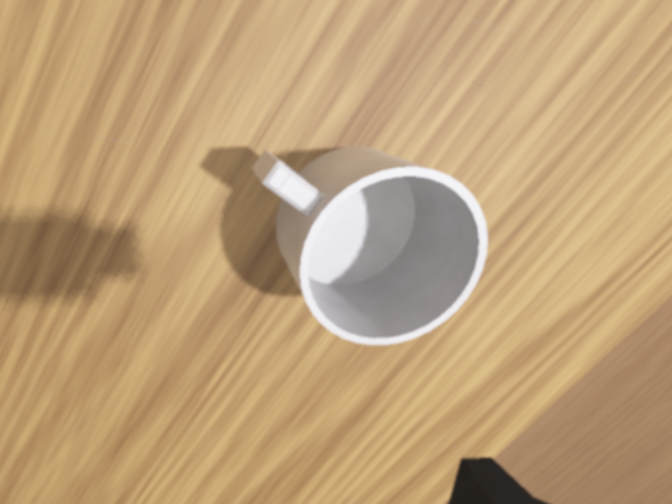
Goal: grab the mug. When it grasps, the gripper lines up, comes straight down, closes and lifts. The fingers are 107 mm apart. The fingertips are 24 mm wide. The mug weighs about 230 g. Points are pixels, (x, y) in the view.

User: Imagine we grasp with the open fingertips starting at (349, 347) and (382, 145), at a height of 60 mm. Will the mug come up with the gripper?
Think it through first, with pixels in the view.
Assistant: Way in: clear.
The fingers overlap it by 22 mm from their tips.
Width at the pads: 87 mm
Once gripped, the pads press on it head-on.
Weight: about 230 g
Center of mass: (354, 230), 3 mm horizontally from the middle of where it's gripped
The pads can hold that.
Answer: Yes
